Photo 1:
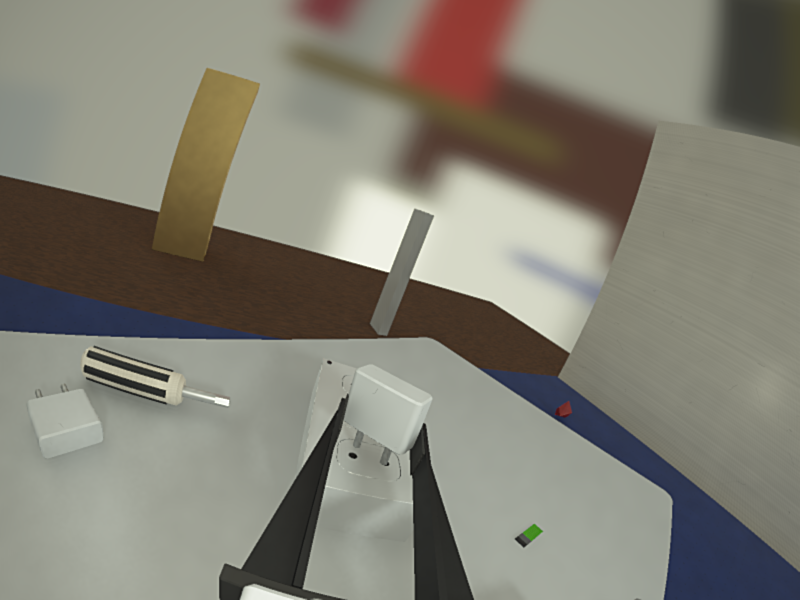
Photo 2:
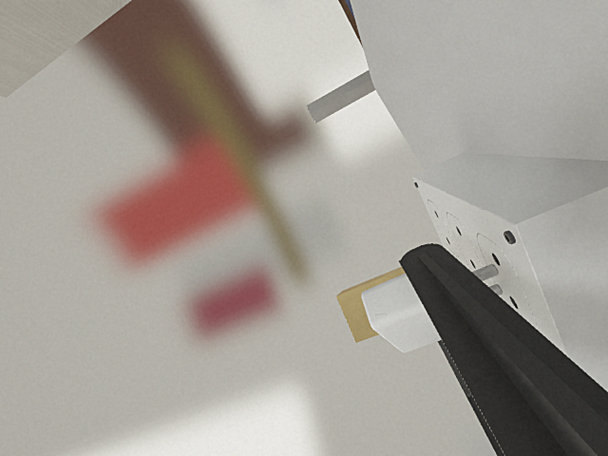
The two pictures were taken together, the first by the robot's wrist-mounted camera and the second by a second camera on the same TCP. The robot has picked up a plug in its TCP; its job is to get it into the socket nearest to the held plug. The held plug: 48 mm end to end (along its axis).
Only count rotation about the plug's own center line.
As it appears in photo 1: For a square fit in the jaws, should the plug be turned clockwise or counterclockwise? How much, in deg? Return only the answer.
Counterclockwise, 32°
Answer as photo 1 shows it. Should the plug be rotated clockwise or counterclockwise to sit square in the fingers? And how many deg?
Counterclockwise, 32°
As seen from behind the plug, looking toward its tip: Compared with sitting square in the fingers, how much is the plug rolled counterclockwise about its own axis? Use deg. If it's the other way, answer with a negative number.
-32
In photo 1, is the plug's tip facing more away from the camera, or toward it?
Away
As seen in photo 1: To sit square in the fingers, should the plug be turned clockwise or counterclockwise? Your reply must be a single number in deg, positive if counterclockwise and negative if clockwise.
32
